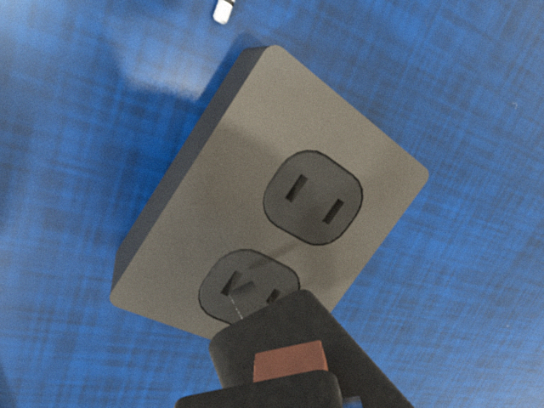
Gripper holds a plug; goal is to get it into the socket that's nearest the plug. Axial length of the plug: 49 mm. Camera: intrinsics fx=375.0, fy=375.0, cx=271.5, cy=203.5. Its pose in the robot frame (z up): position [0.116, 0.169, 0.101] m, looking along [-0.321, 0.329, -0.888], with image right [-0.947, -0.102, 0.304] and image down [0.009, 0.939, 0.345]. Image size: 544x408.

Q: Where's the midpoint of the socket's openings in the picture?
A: [251, 292]

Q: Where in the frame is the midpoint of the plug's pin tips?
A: [248, 306]

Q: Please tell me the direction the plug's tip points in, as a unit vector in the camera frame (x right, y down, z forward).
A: [-0.40, -0.35, 0.85]

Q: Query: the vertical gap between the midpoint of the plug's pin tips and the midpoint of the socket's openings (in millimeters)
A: 4.4 mm

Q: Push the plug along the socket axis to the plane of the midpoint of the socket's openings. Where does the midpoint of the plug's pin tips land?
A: [243, 296]

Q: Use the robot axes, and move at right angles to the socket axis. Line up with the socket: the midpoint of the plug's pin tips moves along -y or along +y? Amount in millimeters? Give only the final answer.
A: -y, 1.1 mm

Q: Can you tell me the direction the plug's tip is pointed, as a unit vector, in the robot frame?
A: [0.10, 0.00, -1.00]

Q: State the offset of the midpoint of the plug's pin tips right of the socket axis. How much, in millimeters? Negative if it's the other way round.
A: -2.3

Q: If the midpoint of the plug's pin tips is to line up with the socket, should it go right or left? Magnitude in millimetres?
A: right, 2.3 mm

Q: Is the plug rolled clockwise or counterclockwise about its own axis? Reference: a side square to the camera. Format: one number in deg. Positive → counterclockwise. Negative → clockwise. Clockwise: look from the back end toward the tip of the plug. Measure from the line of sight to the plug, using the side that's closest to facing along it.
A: -7

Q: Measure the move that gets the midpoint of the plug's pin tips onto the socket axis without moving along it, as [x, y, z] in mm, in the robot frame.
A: [-2.0, -1.1, 0.0]

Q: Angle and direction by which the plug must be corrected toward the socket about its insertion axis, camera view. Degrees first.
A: 38° counterclockwise

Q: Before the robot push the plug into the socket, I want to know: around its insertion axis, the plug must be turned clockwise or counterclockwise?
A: Counterclockwise

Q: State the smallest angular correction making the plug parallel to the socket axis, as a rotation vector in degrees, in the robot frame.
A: [0, 6, 0]
